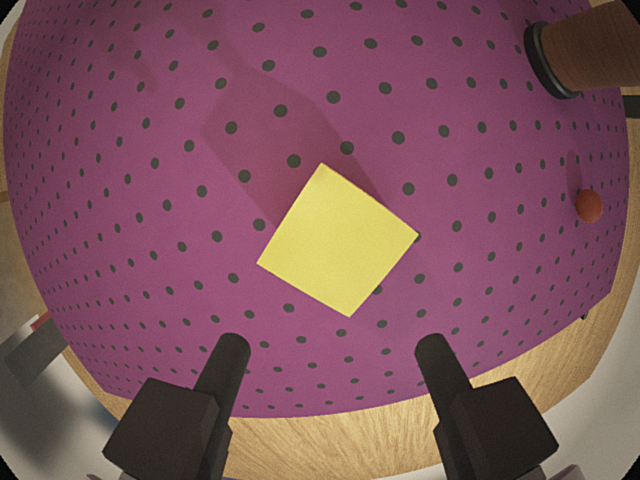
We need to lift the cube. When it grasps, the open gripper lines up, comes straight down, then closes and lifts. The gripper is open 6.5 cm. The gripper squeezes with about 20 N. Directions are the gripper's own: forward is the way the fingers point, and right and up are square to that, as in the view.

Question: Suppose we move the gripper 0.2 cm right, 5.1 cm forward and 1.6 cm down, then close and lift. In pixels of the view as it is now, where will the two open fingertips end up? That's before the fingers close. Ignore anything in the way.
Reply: (279, 308) and (386, 309)

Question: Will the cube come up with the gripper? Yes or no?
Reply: No

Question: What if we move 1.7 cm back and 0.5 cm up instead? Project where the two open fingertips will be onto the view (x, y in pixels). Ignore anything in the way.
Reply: (237, 370) and (430, 370)

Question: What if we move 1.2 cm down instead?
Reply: (256, 365) and (407, 365)
